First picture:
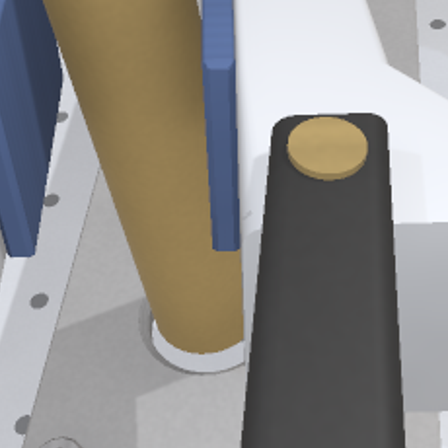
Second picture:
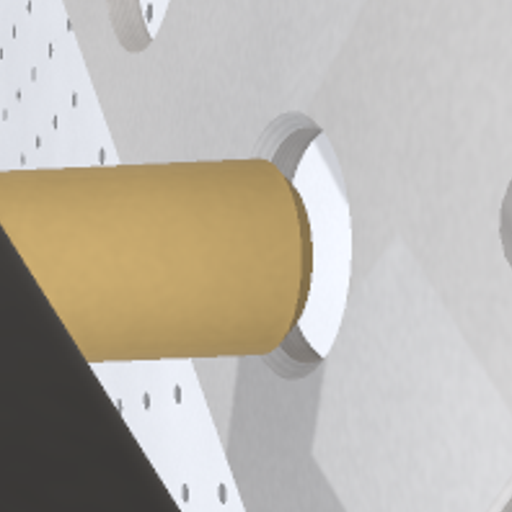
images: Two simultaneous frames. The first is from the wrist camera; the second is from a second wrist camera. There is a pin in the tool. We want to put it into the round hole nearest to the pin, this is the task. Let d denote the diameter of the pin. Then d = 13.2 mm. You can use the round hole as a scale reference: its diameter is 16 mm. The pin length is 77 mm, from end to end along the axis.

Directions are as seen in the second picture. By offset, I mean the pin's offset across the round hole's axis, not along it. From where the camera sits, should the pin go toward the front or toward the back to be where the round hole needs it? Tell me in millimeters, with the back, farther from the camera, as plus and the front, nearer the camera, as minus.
+0.9 mm
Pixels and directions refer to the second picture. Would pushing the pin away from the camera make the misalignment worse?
No
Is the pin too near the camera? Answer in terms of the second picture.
Yes
